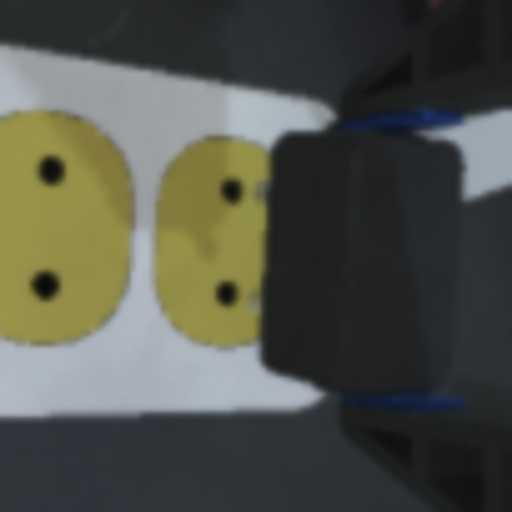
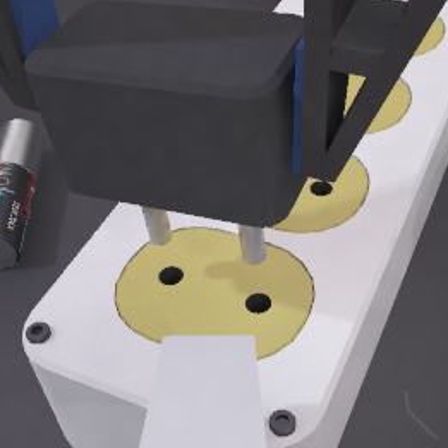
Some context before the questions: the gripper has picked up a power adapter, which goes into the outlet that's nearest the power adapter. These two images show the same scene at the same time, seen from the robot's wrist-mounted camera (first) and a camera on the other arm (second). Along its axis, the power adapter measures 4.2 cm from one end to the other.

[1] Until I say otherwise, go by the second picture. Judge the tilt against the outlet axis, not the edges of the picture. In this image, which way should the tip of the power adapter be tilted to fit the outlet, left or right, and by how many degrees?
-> Left, 3 degrees
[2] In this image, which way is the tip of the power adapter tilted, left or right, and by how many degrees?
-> Right, 3 degrees
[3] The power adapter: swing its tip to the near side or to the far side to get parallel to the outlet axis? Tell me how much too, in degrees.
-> 3 degrees to the far side
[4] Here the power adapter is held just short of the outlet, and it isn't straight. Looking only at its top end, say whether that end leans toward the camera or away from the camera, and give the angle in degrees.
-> Away from the camera, 3°
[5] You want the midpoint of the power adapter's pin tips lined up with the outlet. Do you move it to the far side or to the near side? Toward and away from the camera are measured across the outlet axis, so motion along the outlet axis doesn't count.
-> near side
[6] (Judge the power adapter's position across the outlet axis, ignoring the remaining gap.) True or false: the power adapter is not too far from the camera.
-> False
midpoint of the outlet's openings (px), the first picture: [229, 242]
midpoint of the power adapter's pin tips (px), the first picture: [259, 246]
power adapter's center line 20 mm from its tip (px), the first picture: [324, 255]
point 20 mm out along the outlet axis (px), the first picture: [292, 242]
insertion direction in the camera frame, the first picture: [-0.64, -0.03, 0.77]
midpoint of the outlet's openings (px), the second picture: [213, 289]
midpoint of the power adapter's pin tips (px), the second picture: [207, 248]
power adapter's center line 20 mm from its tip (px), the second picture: [189, 161]
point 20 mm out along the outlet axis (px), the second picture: [205, 214]
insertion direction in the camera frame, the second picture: [0.06, 0.66, 0.75]
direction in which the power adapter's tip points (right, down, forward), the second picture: [0.12, 0.70, 0.71]
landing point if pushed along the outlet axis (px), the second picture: [211, 286]
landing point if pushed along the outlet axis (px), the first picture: [227, 246]
